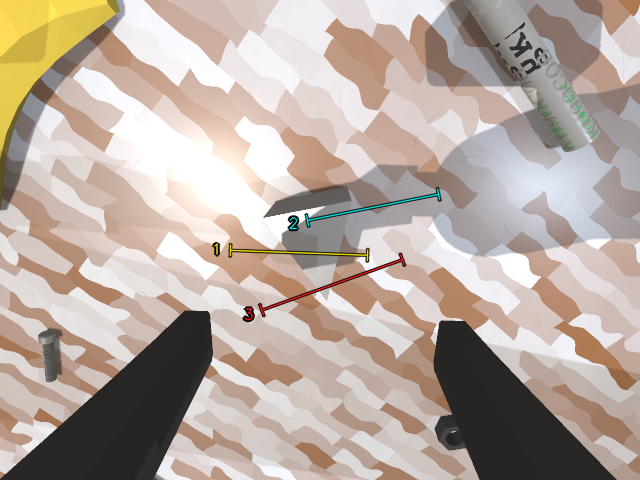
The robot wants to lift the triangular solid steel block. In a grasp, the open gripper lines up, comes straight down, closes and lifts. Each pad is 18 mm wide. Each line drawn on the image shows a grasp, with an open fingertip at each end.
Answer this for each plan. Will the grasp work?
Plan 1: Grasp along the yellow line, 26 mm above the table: Yes.
